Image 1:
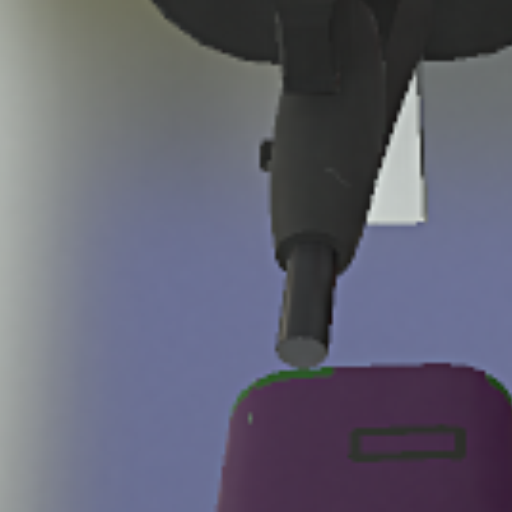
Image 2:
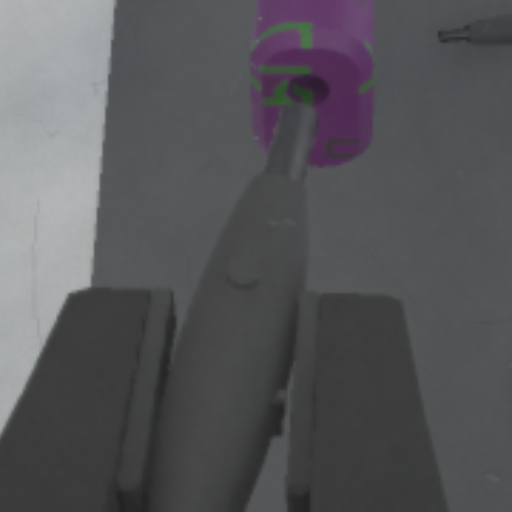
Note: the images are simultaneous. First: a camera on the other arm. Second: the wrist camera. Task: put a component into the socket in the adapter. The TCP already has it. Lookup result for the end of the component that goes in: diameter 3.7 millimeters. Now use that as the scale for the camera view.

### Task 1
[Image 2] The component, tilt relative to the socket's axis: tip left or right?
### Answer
right
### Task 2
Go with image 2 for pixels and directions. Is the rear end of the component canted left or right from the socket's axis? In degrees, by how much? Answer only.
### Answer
left, 9°
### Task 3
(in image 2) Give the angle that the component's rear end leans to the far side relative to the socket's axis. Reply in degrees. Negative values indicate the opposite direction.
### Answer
3
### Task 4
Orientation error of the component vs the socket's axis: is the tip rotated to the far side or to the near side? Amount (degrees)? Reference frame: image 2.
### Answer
near side, 3°
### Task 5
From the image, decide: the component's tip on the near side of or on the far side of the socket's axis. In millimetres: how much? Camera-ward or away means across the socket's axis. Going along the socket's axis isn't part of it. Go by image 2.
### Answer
near side, 2.6 mm
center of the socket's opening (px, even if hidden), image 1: (335, 416)
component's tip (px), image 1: (301, 352)
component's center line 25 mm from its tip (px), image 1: (332, 103)
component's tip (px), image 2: (299, 115)
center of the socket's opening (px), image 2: (307, 90)
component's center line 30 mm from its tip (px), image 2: (208, 451)
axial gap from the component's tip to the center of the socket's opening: 5.7 mm
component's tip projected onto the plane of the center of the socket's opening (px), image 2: (303, 70)
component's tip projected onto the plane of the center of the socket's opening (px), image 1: (295, 413)
